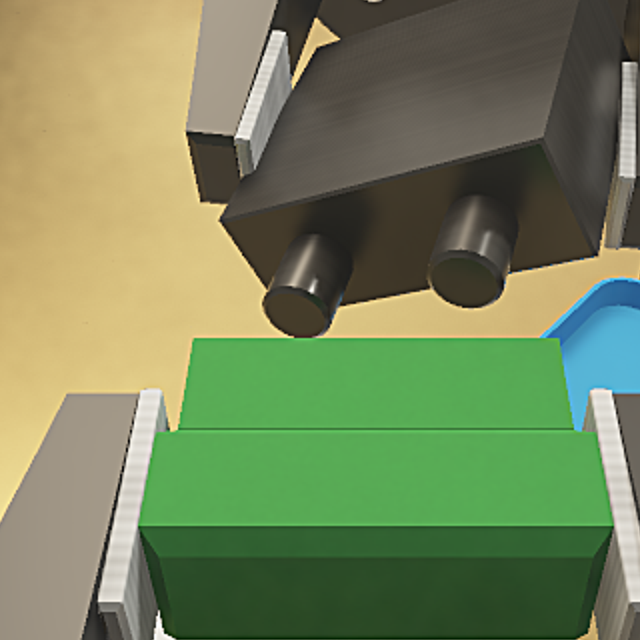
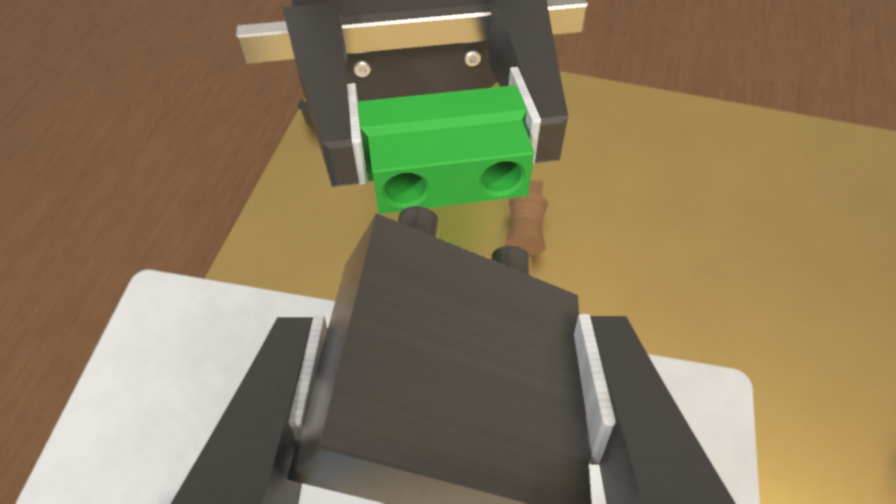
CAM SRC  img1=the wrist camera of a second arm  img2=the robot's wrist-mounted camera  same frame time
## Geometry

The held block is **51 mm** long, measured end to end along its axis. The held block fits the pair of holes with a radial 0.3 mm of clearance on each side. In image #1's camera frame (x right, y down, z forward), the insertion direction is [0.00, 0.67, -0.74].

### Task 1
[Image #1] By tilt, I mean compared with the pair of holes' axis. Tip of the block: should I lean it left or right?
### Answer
Right.

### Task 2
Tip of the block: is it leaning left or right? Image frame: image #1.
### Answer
Left.

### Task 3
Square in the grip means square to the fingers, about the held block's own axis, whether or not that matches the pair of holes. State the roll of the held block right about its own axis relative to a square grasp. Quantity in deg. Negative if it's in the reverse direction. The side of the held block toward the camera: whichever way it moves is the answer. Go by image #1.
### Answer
-27

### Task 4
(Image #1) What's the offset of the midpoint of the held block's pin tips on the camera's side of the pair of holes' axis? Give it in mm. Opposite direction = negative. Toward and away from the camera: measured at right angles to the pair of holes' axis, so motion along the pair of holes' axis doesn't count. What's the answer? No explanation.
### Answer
-2

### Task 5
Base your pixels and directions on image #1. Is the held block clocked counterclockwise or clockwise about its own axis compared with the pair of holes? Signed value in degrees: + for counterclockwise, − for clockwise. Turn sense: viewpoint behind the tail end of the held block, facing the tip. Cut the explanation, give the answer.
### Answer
-27

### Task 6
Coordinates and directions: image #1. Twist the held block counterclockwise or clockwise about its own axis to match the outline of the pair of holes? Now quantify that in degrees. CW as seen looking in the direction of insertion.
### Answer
Counterclockwise, 27 degrees
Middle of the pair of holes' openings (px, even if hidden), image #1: (376, 381)
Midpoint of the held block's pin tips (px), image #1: (375, 300)
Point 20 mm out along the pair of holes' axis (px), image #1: (376, 246)
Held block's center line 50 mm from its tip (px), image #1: (467, 58)
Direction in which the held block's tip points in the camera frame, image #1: [-0.26, 0.65, -0.71]
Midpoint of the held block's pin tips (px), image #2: (466, 237)
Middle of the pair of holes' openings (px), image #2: (454, 185)
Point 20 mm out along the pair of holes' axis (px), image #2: (472, 255)
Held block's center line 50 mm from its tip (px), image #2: (440, 491)
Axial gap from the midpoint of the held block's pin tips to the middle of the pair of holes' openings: 14 mm
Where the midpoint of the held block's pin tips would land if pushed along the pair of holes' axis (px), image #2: (454, 192)
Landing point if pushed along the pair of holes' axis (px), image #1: (375, 395)

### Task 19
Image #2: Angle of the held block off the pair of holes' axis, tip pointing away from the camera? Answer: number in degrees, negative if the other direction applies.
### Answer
3

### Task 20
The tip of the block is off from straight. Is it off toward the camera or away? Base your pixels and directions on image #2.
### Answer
away
